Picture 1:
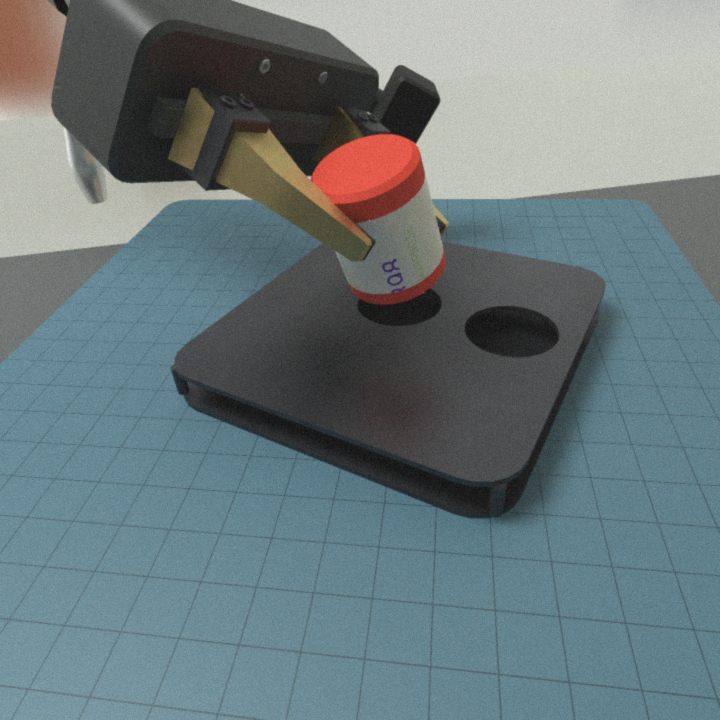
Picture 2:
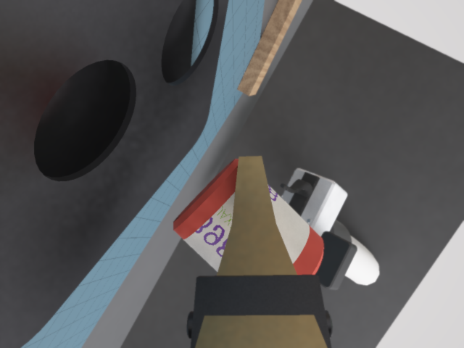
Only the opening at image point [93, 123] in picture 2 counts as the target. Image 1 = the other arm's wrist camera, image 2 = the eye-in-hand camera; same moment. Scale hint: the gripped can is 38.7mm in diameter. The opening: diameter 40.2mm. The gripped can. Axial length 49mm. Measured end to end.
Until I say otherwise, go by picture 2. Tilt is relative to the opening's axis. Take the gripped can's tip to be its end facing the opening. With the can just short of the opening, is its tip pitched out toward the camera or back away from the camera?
Out toward the camera
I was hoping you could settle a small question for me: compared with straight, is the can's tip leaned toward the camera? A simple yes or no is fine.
Yes
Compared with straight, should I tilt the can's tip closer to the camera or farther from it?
Farther from the camera.
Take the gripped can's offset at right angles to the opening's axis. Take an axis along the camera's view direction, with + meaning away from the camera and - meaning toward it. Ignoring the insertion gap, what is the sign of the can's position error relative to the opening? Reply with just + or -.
+
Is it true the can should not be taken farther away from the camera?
Yes
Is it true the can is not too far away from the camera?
No
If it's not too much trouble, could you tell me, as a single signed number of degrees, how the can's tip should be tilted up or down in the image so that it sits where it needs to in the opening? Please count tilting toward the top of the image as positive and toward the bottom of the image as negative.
-13°
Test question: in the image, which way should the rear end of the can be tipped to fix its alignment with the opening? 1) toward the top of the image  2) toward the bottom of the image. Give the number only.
1
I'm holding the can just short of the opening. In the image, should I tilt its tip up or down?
Down
